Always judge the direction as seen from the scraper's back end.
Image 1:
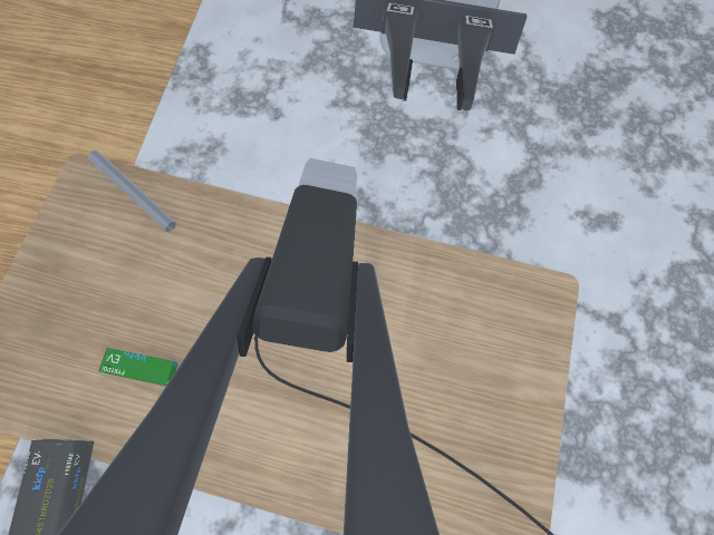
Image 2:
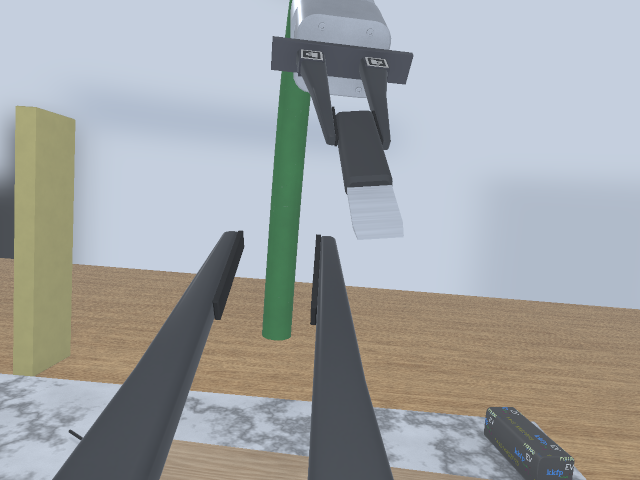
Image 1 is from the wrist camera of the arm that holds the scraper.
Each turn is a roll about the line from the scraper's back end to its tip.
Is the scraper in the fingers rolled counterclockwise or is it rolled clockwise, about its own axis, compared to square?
clockwise

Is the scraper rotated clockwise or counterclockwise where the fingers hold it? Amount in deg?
clockwise, 10°
